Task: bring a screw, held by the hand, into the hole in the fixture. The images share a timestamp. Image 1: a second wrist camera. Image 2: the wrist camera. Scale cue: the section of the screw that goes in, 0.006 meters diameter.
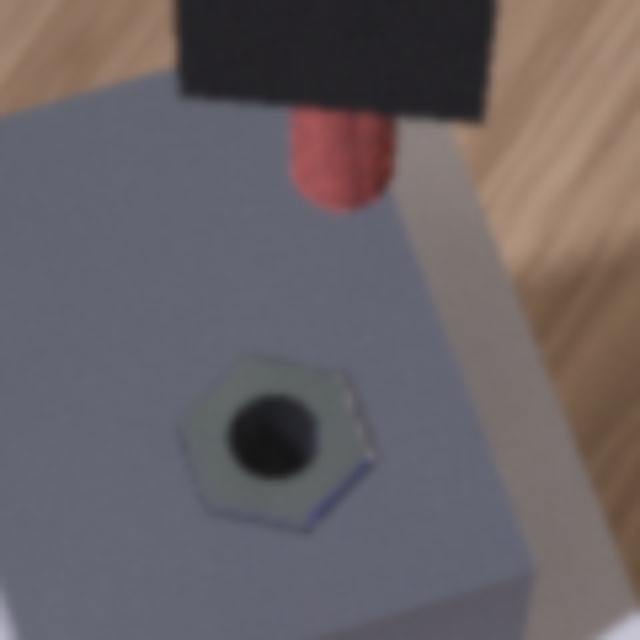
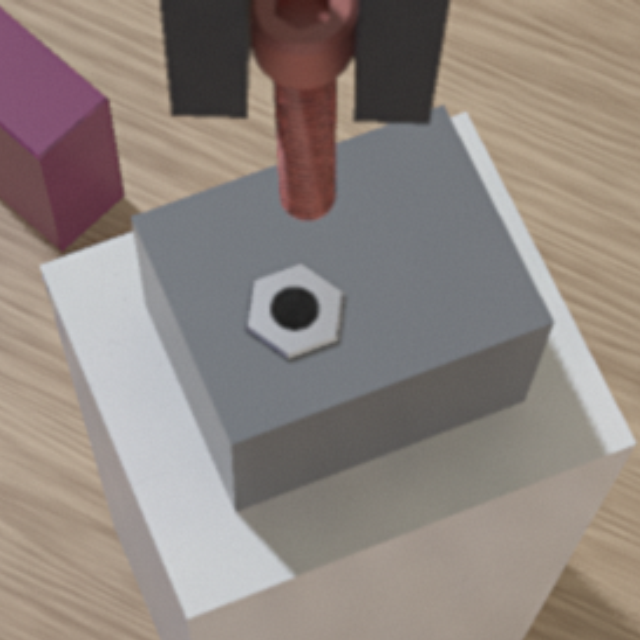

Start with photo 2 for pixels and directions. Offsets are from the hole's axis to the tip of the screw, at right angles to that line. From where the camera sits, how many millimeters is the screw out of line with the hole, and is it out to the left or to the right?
1 mm, to the right

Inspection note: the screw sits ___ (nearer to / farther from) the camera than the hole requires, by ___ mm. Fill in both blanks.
Nearer to, 4 mm

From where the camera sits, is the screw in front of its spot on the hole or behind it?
in front

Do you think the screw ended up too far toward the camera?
Yes

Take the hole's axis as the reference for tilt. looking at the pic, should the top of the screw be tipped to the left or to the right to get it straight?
right
